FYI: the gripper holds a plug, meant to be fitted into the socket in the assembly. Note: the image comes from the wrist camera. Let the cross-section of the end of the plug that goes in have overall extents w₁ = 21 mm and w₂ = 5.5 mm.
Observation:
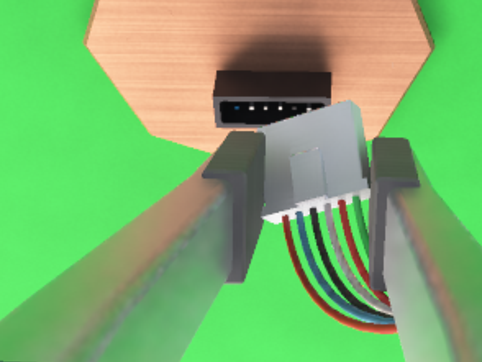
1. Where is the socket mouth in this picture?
(272, 113)

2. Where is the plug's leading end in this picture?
(307, 117)

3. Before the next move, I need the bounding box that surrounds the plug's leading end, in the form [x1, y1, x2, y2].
[255, 98, 361, 136]

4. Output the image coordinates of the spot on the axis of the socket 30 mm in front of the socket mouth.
(262, 222)

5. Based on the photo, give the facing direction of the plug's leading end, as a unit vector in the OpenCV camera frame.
[-0.14, -0.91, 0.39]

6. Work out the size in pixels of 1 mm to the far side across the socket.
3.6

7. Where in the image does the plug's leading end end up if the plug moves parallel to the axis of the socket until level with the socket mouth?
(308, 99)

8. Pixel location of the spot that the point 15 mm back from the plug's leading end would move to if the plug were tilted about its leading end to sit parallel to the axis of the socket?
(305, 171)

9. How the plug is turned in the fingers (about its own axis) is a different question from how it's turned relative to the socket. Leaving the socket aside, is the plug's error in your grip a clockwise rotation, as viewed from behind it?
No

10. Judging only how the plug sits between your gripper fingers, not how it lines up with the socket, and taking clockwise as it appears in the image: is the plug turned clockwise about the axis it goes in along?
No

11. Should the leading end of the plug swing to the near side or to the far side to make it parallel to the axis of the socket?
far side

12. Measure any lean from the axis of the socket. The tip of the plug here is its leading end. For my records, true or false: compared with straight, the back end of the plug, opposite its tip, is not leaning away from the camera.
False

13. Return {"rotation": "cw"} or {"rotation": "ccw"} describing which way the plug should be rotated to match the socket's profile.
{"rotation": "cw"}

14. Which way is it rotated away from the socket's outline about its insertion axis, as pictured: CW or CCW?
CCW

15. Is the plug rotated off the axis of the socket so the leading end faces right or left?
left

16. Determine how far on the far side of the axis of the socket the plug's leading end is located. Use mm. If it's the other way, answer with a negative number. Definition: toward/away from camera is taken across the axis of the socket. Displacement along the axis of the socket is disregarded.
-4.4

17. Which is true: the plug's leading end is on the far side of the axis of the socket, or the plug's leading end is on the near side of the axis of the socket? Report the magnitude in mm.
near side, 4.4 mm

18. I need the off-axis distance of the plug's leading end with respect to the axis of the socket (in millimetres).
8.4 mm
